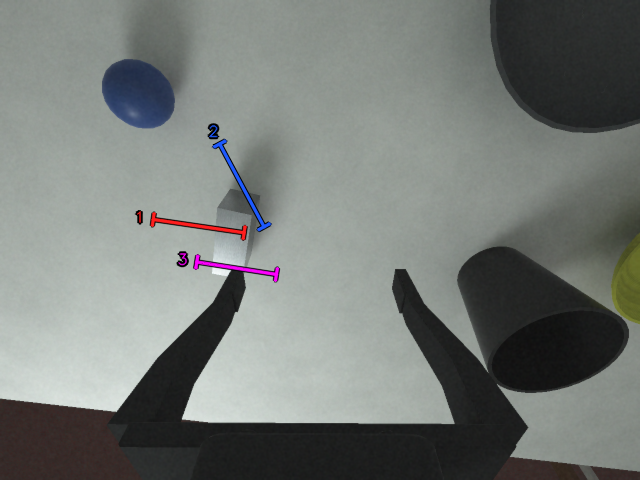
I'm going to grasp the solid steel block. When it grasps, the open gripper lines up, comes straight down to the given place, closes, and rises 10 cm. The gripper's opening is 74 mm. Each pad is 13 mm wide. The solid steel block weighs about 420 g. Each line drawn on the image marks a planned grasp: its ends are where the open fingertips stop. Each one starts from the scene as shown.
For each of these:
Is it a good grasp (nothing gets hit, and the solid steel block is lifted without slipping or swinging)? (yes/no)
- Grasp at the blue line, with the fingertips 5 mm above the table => no
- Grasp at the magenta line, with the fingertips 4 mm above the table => no
